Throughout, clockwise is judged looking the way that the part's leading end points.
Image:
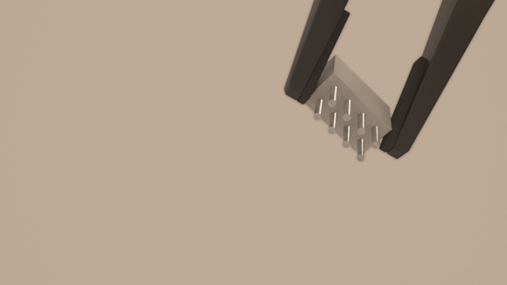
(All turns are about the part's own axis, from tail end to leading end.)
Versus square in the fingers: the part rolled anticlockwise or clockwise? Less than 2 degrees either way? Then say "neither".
Anticlockwise
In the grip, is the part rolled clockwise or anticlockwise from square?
Anticlockwise
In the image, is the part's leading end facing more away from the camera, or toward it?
Toward
